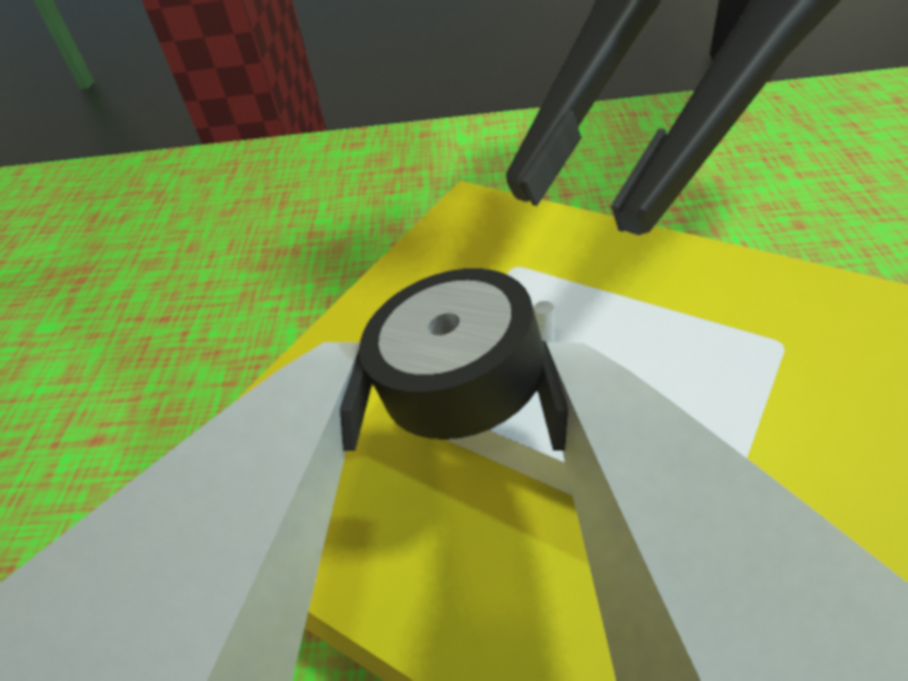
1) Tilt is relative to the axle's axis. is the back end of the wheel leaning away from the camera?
yes

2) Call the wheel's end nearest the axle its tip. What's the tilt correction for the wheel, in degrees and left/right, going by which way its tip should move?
10° left

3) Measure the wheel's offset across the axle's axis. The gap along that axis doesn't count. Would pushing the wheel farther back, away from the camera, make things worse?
No

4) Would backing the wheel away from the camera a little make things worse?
No

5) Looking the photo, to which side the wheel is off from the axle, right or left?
Left
